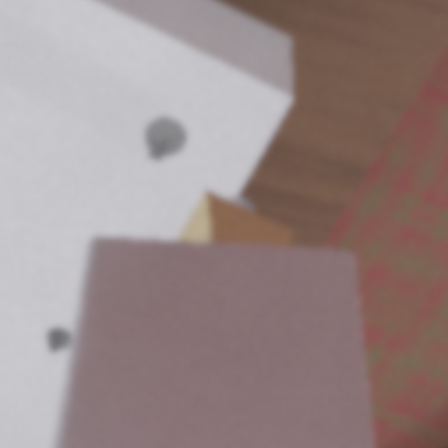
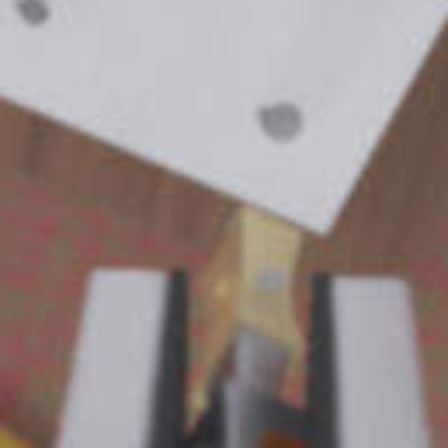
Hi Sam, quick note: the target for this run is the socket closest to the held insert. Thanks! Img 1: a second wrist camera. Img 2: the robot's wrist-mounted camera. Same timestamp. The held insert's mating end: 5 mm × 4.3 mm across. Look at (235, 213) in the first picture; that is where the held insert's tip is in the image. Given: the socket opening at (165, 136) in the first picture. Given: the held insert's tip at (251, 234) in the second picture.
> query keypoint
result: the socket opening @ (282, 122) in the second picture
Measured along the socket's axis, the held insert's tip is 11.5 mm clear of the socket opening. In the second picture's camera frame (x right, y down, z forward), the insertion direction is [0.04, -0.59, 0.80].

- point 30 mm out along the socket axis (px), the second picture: (282, 250)
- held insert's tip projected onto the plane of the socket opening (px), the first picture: (236, 166)

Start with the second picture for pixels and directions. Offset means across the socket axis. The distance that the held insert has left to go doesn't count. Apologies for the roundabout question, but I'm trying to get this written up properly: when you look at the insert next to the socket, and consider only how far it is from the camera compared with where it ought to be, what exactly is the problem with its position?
It's too far from the camera

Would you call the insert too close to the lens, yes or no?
No
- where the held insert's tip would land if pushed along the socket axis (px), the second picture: (253, 187)
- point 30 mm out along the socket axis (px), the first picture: (150, 270)
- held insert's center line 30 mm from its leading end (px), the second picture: (246, 385)
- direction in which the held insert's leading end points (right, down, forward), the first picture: [0.05, -0.60, 0.80]

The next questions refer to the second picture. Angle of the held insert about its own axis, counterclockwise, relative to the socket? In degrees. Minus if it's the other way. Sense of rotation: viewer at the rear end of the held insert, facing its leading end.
-1

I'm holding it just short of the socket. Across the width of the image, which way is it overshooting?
To the left.

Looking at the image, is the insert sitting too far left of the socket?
Yes

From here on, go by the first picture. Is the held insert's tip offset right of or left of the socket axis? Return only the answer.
right

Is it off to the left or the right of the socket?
right
